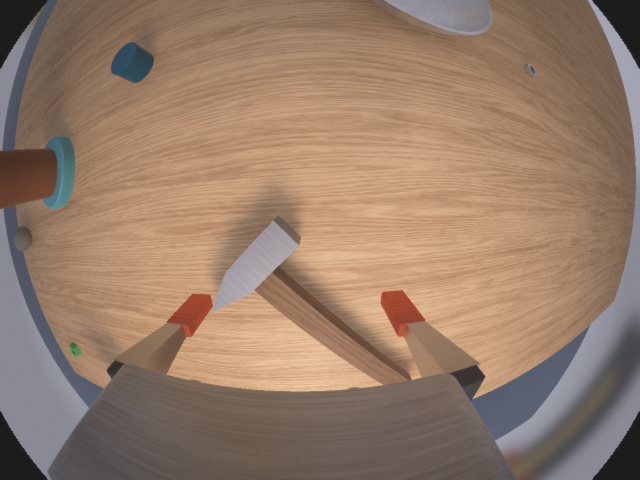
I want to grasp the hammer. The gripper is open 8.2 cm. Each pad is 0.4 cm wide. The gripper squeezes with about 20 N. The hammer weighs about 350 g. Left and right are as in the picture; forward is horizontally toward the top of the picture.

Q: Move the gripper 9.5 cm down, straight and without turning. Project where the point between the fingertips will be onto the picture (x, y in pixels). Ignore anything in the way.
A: [302, 245]

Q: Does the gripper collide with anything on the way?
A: Yes.

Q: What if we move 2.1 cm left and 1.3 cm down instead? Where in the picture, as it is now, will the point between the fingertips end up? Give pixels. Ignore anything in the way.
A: [256, 288]

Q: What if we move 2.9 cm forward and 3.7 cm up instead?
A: [279, 279]

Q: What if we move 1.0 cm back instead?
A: [295, 319]

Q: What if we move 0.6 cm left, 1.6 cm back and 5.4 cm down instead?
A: [292, 282]

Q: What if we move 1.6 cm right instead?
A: [327, 301]

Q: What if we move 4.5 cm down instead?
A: [298, 266]

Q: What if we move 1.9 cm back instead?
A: [295, 334]

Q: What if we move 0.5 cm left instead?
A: [282, 302]
